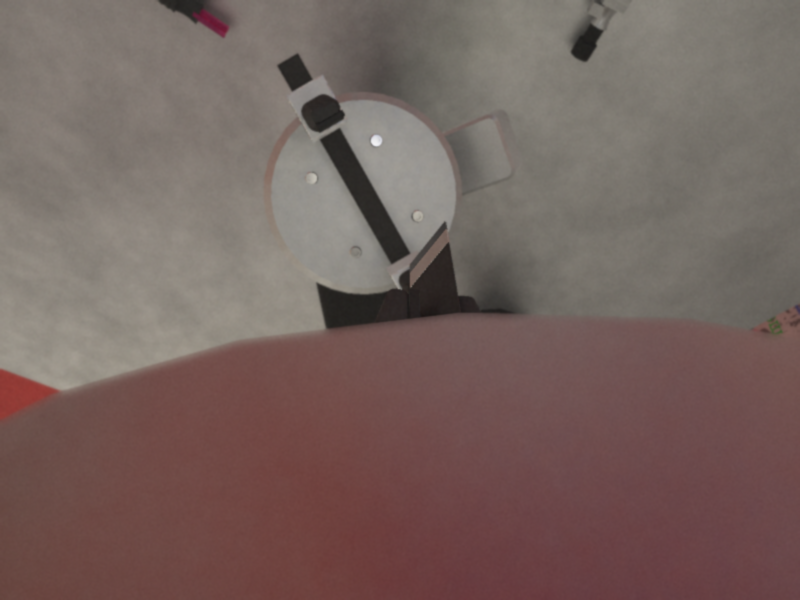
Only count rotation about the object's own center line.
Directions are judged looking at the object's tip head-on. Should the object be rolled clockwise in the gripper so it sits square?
yes
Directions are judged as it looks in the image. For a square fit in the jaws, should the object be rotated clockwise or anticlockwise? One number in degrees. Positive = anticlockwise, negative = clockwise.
29
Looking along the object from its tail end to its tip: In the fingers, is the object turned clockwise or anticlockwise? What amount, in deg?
clockwise, 29 deg
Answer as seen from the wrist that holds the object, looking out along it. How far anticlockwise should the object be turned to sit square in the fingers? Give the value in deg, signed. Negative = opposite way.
29
